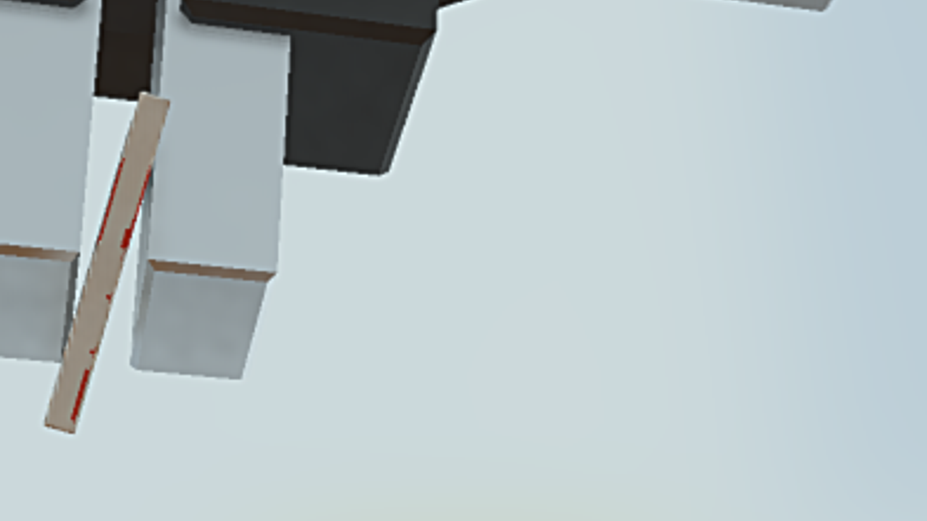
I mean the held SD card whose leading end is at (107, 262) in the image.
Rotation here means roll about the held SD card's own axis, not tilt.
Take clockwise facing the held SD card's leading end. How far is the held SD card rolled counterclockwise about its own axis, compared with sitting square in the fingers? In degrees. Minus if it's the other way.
-10.7
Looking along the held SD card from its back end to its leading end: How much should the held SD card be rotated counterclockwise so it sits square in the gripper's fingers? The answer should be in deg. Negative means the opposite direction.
-10.7
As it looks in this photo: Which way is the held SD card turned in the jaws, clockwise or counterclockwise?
clockwise
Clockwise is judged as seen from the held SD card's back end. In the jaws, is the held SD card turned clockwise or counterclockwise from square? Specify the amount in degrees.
10.7° counterclockwise
